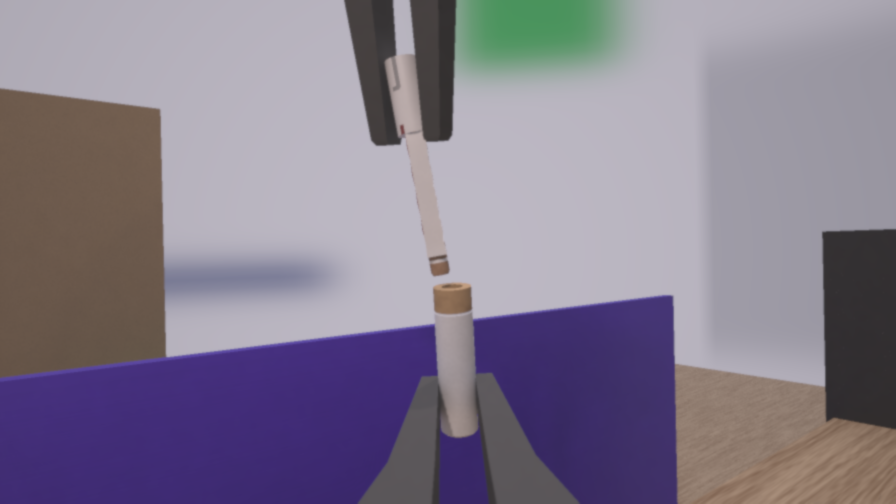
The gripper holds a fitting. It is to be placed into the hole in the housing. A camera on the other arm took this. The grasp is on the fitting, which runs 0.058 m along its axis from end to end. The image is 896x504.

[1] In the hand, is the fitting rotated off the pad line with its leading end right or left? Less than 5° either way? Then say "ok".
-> Right
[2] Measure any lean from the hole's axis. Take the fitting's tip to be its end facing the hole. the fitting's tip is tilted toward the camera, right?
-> yes
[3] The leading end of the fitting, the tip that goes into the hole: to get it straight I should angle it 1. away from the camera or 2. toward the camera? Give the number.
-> 1
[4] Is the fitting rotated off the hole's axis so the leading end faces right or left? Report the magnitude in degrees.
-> Right, 7°
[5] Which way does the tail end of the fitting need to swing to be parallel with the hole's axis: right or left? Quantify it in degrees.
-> Right, 7°
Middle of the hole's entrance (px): (452, 286)
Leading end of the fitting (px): (441, 274)
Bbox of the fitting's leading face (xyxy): [433, 273, 448, 276]
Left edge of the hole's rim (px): (441, 287)
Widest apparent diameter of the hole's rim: 21 px
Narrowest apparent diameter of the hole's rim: 4 px
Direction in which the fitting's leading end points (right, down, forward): [0.18, 0.98, 0.05]
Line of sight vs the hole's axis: 79°
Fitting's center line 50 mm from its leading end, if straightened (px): (430, 83)
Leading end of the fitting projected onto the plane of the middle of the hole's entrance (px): (441, 286)
